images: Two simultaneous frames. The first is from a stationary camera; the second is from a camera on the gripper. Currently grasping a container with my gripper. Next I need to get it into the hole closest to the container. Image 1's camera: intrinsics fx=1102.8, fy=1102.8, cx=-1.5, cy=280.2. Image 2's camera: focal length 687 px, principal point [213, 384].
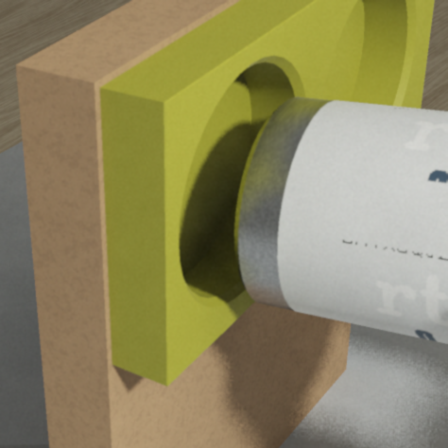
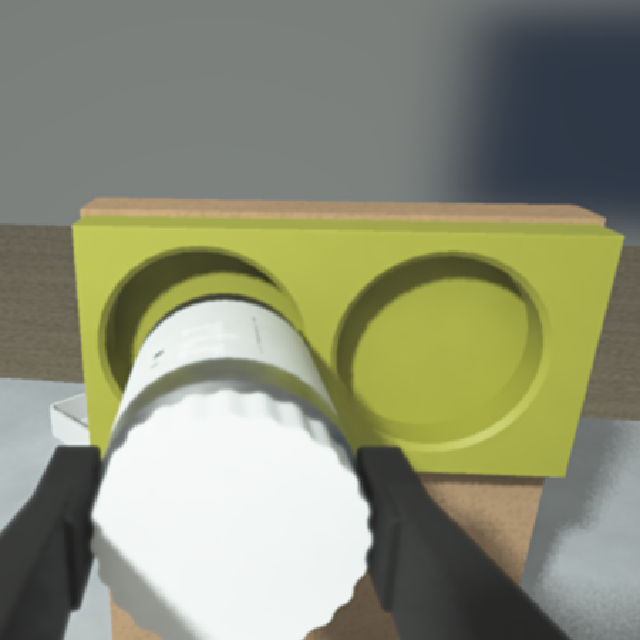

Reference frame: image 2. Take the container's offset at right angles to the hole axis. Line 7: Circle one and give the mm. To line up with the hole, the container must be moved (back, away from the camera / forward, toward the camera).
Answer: Forward, toward the camera, 6 mm
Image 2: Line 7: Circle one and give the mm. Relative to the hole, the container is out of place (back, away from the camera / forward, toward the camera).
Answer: Back, away from the camera, 6 mm
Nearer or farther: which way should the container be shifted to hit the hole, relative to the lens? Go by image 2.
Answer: Nearer
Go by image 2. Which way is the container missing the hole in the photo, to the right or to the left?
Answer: It's missing it to the right.
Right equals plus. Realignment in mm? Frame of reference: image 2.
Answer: -9 mm
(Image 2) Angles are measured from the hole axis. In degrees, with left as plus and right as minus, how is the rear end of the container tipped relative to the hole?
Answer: -3.6°
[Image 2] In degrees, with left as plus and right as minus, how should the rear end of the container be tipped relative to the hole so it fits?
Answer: +3.6°
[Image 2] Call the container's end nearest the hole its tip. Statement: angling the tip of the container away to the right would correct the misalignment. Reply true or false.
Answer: true
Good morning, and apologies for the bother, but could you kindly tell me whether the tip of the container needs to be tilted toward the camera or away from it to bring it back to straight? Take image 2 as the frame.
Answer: Toward
